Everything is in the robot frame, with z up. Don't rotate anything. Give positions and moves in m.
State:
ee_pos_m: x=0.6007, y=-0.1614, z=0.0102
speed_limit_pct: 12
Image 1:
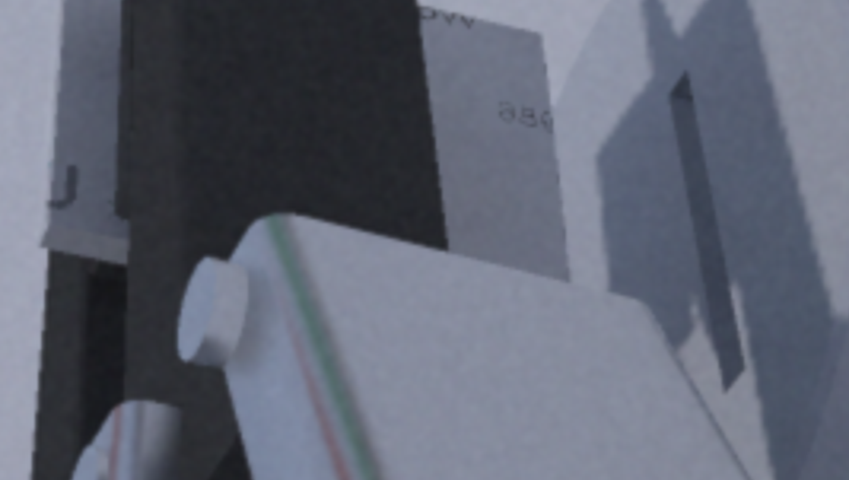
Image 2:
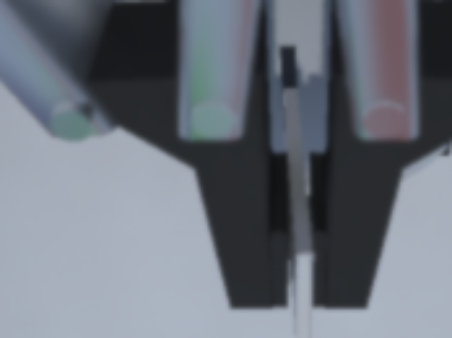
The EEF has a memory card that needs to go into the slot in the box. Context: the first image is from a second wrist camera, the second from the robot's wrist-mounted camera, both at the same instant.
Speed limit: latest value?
12%
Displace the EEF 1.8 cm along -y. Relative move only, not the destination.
x=0.0000, y=-0.0180, z=0.0000
